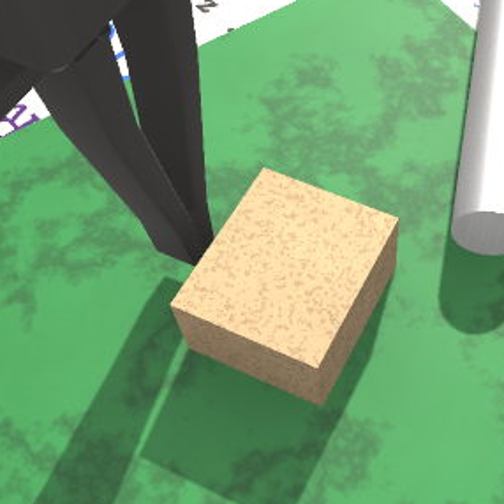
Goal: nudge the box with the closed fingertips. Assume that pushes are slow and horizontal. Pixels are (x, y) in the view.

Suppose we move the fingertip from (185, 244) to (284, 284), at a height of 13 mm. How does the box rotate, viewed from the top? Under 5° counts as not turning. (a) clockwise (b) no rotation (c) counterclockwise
b
